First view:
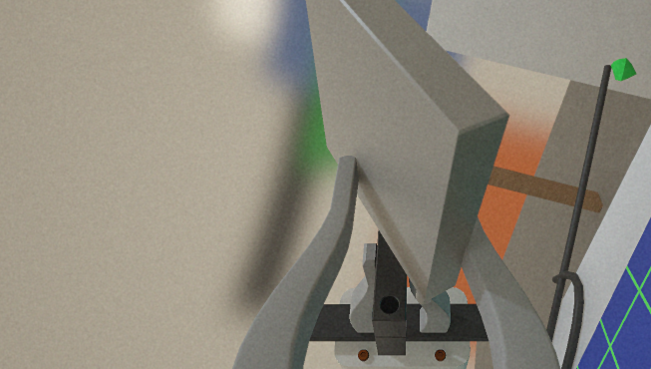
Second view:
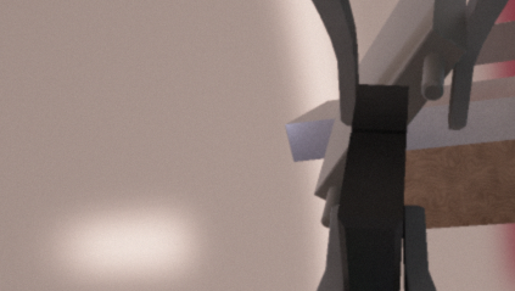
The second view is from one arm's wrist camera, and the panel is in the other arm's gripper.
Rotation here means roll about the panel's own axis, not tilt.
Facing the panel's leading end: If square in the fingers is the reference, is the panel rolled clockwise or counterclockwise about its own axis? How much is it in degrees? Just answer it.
clockwise, 31 degrees

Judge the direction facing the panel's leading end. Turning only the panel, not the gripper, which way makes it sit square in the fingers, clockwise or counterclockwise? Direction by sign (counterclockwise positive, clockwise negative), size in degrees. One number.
+31

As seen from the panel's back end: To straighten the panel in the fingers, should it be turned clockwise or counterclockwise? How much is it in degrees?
clockwise, 31 degrees
